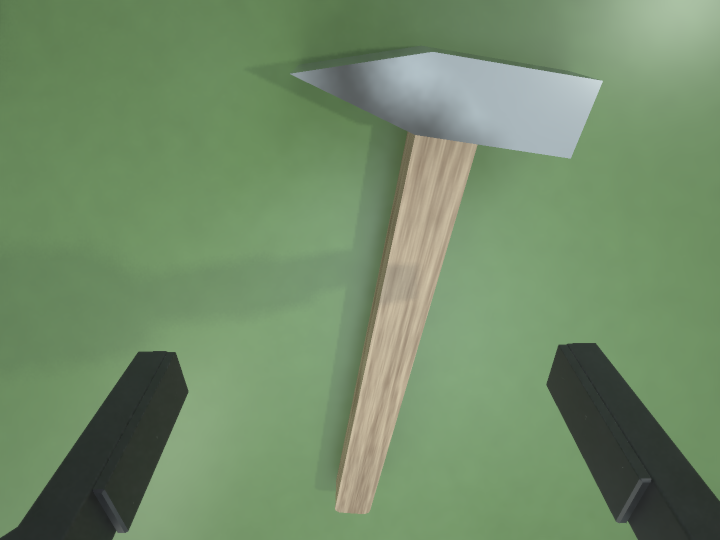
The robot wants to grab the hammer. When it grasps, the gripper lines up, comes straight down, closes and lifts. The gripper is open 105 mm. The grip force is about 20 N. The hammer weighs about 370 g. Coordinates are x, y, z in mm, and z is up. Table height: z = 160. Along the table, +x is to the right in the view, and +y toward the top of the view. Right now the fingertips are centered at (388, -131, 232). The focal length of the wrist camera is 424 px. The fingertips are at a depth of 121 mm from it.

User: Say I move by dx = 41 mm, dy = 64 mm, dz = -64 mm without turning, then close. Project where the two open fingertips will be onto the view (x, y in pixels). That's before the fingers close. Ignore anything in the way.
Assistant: (330, 93) and (642, 87)

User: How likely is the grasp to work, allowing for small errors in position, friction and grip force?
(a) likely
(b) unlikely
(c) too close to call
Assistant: b

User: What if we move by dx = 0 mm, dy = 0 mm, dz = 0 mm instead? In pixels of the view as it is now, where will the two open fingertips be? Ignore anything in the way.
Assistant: (182, 370) and (551, 363)

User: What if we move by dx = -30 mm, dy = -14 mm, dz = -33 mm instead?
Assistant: (138, 335) and (424, 329)

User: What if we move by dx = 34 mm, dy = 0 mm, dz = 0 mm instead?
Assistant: (301, 370) and (668, 363)

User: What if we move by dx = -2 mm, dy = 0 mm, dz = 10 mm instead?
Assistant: (161, 398) and (556, 391)
